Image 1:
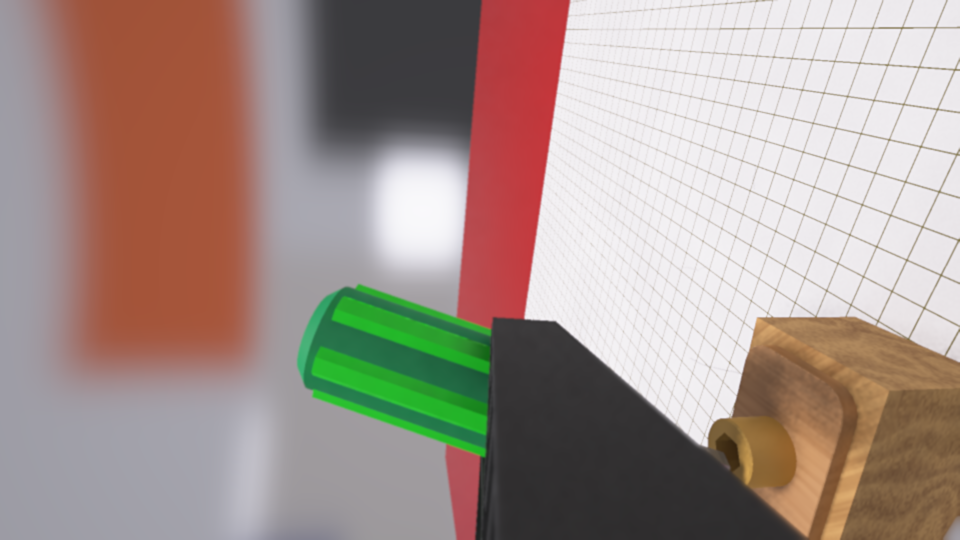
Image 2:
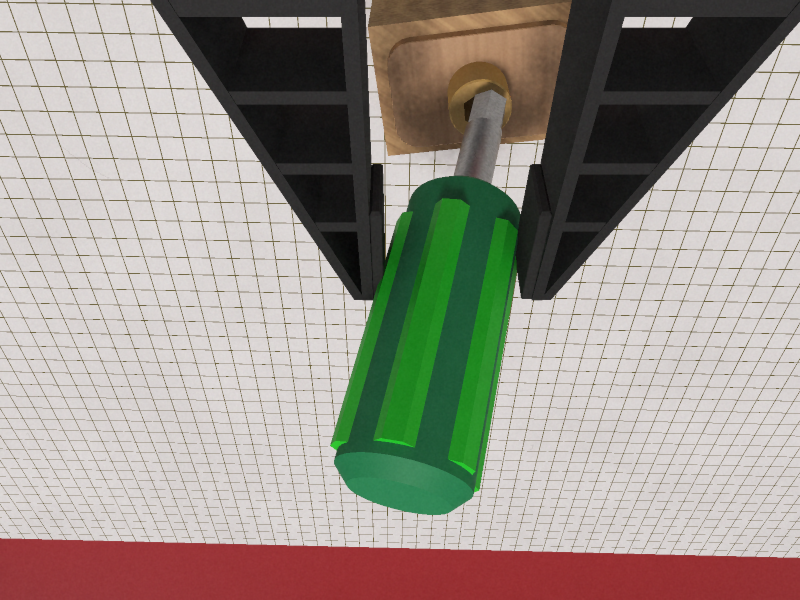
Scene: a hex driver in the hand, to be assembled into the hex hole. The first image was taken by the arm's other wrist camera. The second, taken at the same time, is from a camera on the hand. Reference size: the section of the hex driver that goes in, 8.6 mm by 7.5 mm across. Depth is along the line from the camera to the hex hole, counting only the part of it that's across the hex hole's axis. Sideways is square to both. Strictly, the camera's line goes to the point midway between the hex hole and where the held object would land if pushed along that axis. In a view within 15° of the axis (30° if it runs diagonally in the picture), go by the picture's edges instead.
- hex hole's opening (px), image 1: (727, 453)
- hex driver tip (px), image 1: (720, 472)
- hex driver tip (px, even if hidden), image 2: (490, 102)
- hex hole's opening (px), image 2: (480, 110)
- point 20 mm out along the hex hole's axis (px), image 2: (486, 149)
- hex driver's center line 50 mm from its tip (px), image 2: (451, 271)
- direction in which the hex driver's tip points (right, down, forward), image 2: [0.23, -0.84, 0.50]
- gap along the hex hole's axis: 3.5 mm
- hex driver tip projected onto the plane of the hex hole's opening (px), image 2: (489, 96)
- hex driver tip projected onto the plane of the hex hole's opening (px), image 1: (734, 471)
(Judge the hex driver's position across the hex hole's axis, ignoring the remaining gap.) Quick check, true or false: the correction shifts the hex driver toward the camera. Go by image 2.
False
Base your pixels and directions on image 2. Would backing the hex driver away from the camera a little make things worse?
No
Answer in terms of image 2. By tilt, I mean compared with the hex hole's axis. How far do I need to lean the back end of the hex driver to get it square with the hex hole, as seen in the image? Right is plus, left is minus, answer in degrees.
16°
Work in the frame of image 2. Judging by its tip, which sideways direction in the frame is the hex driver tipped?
Right
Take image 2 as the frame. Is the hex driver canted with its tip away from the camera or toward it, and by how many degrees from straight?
Tip toward the camera, 14°
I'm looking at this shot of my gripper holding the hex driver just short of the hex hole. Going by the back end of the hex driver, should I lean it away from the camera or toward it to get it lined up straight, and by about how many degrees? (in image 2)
Toward the camera, 14°
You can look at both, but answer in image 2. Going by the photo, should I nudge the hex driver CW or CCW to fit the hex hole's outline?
Nudge it 7° CCW.
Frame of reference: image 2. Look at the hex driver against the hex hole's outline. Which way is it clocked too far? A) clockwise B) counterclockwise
A
